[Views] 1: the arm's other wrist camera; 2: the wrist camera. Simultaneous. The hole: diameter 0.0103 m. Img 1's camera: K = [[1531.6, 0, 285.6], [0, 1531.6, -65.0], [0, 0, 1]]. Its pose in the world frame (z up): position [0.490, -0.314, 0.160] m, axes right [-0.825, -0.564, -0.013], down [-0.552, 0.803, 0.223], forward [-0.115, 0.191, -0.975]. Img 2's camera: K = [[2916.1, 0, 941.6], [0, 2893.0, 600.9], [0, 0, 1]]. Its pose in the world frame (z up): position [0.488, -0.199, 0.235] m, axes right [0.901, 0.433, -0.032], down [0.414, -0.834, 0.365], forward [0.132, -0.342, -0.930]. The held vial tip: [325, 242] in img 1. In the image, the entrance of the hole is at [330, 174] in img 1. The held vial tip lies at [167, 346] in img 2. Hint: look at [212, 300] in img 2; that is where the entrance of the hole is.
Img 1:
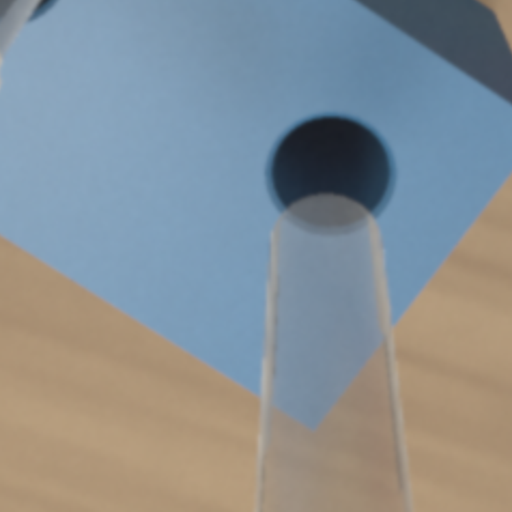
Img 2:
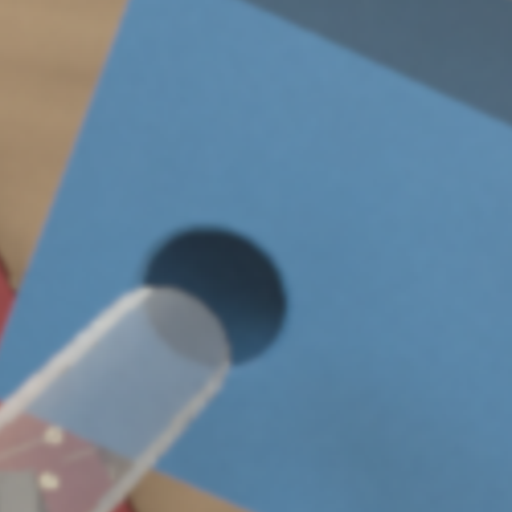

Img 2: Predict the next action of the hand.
It's lined up and straight, so guide it straight in.

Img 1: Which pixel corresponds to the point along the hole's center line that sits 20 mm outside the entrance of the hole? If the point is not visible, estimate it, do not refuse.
[335, 276]

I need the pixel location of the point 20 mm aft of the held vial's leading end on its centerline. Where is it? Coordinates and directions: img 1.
[329, 371]

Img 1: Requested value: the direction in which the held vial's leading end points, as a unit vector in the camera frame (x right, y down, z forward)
[0.01, -0.22, 0.97]

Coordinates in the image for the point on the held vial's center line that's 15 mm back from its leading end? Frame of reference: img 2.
[99, 415]

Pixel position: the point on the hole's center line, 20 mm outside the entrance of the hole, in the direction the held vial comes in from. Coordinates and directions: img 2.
[130, 383]

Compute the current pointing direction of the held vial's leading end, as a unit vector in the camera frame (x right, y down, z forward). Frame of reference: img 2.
[0.03, -0.37, 0.93]

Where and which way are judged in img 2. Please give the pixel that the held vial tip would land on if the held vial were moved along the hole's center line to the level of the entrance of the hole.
[219, 294]

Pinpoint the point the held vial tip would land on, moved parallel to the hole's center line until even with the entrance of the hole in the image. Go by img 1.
[323, 178]
